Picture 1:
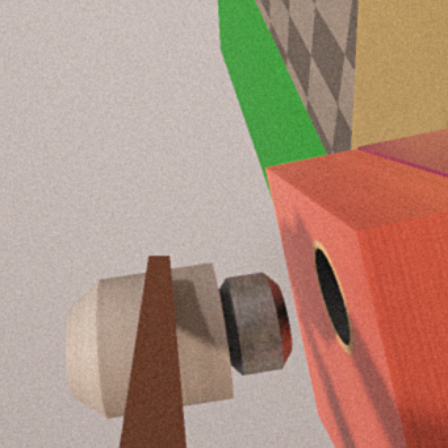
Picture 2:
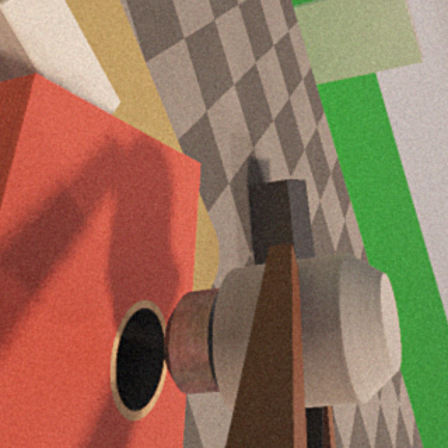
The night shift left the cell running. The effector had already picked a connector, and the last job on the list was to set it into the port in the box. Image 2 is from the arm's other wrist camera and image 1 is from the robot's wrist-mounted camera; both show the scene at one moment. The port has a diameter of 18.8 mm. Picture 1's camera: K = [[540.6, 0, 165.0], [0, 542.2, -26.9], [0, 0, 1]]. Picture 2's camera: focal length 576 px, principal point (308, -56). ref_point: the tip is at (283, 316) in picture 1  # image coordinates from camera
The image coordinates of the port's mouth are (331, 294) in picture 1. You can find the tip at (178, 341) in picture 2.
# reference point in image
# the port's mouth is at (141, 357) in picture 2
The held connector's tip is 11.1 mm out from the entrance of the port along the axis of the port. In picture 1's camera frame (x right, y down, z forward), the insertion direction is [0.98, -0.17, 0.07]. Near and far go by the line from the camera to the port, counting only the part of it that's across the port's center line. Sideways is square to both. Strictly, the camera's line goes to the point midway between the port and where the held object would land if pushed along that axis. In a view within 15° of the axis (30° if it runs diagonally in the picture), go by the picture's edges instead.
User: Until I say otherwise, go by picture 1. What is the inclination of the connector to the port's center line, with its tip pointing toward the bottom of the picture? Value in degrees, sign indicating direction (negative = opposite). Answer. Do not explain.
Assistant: 3
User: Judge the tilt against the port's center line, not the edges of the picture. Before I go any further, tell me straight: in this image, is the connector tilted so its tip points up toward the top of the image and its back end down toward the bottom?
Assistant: No
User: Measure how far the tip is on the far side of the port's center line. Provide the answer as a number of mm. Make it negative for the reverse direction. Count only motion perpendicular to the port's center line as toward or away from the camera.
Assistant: 3.0
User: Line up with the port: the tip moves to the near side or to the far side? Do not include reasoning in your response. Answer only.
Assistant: near side
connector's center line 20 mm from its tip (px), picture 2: (265, 333)
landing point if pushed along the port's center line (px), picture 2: (134, 345)
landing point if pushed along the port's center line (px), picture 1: (332, 305)
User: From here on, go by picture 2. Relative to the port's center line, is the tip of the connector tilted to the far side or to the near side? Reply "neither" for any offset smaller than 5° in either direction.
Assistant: neither
